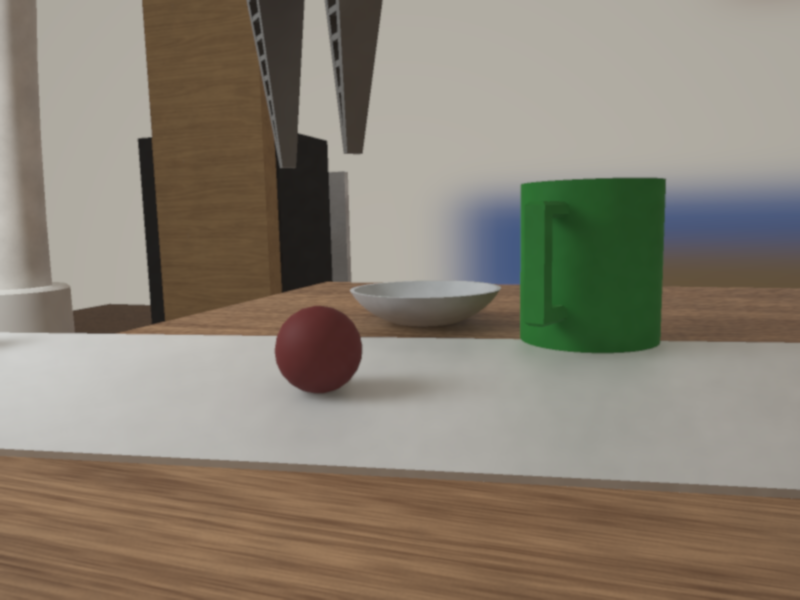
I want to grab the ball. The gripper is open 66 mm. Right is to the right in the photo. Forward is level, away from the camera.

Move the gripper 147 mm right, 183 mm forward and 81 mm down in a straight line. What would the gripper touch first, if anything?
The mug
